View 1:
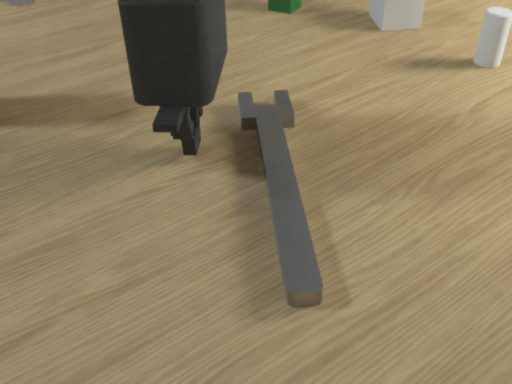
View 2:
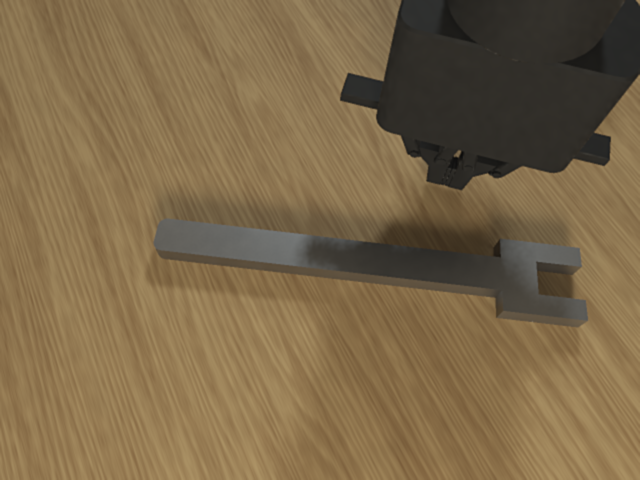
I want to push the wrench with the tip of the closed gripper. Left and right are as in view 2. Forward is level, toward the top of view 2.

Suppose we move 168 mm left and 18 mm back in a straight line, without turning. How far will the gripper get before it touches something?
All the way
